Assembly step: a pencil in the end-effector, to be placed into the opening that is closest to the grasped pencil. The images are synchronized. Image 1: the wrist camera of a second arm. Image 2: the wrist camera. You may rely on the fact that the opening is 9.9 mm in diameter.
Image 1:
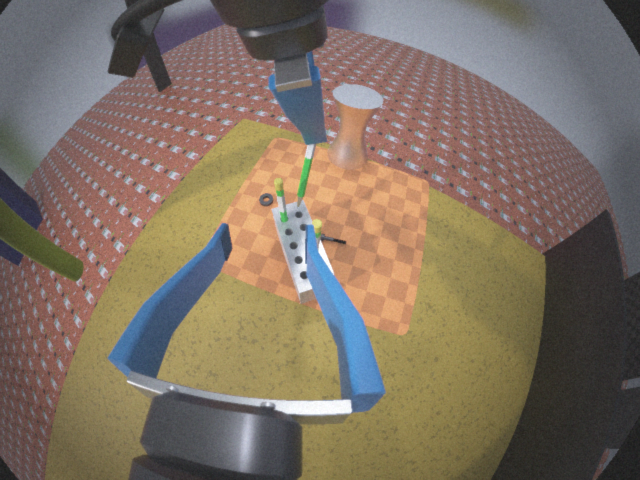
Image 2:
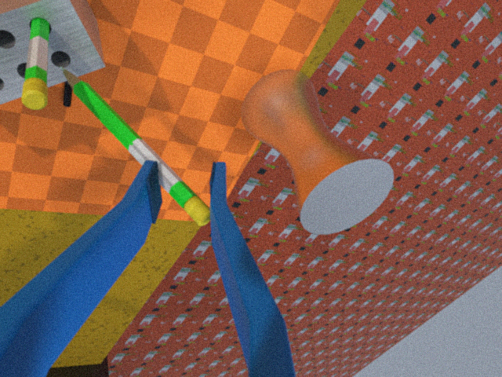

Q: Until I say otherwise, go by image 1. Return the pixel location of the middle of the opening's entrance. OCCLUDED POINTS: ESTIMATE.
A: [298, 214]
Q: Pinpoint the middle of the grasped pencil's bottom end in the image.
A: [297, 209]
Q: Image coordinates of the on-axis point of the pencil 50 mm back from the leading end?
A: [305, 171]
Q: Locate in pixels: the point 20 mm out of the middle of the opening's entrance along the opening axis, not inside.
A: [298, 205]
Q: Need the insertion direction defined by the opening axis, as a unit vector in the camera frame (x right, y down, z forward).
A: [0.00, 0.44, 0.90]
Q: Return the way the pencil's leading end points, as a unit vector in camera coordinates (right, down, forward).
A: [-0.20, 0.79, 0.58]
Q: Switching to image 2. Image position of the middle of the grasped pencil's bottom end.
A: [60, 66]
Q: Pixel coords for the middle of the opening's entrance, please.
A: [60, 59]
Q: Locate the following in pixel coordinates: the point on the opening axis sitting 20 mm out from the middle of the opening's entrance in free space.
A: [61, 76]
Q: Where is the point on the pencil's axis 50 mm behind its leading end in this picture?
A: [115, 124]
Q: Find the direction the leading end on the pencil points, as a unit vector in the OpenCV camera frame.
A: [-0.70, -0.66, 0.29]
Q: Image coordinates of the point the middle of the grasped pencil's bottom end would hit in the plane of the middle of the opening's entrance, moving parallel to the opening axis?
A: [60, 57]
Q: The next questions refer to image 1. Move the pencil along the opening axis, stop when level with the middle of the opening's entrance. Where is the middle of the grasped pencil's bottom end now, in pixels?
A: [297, 214]
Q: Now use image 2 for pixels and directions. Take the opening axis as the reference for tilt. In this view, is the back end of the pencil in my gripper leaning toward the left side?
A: No
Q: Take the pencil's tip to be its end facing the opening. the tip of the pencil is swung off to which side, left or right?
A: left
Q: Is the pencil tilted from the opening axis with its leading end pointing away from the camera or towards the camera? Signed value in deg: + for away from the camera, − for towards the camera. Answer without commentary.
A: -8
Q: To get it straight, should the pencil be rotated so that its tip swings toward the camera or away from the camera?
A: Away from the camera
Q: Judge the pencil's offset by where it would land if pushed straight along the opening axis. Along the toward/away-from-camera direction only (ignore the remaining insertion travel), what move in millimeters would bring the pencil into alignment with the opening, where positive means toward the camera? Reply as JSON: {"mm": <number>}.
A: {"mm": -1.3}
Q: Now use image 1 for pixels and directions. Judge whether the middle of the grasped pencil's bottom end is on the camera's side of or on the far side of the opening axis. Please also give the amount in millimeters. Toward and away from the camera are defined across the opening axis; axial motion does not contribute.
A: 0.0 mm
